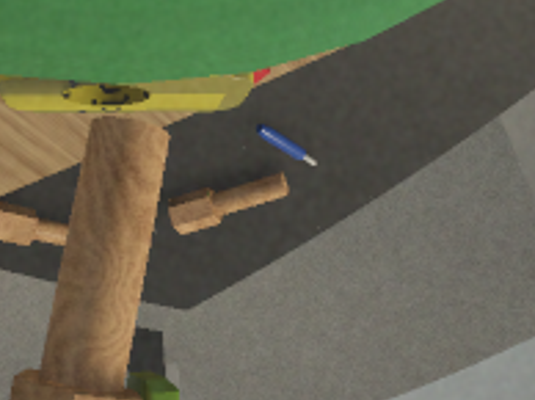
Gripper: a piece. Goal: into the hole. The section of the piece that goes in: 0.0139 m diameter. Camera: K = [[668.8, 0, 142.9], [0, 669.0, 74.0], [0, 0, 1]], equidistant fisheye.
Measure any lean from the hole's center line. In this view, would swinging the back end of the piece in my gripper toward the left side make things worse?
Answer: Yes
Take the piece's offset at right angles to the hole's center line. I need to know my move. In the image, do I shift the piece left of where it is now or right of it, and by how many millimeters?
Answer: Left of it, 4.3 mm
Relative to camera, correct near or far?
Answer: Far
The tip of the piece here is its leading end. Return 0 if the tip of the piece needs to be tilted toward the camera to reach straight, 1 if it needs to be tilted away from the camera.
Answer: 0
